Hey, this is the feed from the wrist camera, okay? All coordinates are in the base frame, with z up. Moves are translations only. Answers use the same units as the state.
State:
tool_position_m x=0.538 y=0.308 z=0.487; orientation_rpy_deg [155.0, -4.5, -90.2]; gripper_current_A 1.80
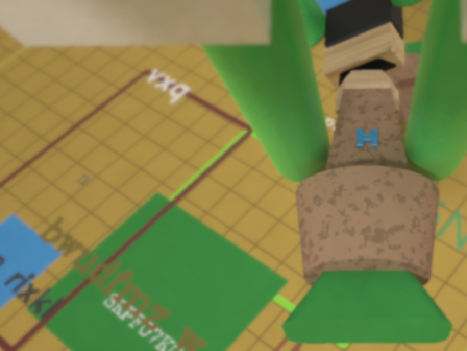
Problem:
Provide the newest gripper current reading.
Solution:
1.80 A
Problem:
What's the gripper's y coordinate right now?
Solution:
0.308
